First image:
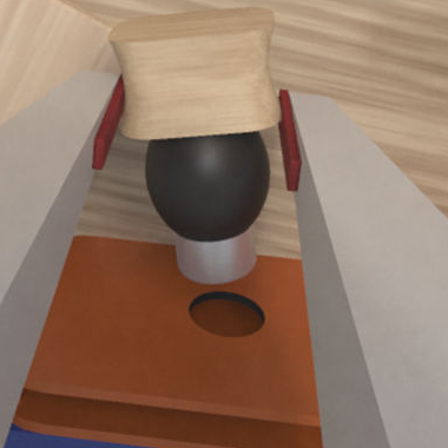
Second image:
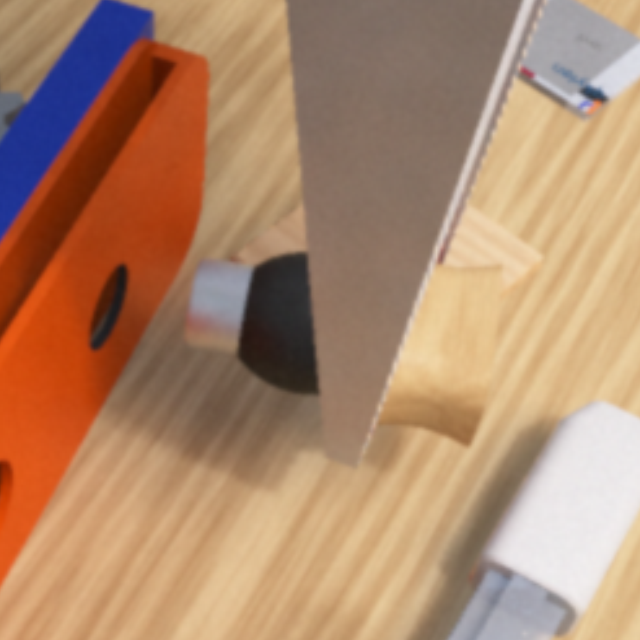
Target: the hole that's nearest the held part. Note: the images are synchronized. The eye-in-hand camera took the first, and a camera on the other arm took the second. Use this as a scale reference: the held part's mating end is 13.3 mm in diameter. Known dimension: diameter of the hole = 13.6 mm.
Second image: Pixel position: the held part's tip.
[193, 302]

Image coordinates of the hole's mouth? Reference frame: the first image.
[226, 313]

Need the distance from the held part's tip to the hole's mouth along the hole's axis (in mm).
12.1

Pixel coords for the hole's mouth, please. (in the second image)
[108, 307]

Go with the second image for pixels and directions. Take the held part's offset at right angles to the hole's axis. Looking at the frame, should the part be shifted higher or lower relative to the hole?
Lower

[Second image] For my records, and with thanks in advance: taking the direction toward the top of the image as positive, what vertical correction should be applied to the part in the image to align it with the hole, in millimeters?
-4.8 mm

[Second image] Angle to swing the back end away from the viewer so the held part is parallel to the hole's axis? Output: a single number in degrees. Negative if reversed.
-7

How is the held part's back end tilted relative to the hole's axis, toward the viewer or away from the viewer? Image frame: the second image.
away

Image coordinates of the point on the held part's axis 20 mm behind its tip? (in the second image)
[331, 327]

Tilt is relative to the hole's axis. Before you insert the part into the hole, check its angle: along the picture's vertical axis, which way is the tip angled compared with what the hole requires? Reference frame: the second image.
Down

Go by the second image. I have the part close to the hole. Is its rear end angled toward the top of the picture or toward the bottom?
Top

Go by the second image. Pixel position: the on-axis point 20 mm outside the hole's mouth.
[235, 352]

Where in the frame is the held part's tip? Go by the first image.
[217, 263]

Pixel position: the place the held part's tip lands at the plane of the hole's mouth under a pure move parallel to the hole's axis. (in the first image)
[210, 325]

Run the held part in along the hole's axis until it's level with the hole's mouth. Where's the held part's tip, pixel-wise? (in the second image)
[116, 275]

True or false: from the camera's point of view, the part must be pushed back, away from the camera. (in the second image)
True

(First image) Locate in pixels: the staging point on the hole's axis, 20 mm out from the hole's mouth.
[239, 211]

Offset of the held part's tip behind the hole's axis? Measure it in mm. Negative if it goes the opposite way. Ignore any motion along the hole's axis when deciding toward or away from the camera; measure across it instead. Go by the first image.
-4.4

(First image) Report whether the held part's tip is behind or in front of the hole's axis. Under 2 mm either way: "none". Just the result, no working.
in front
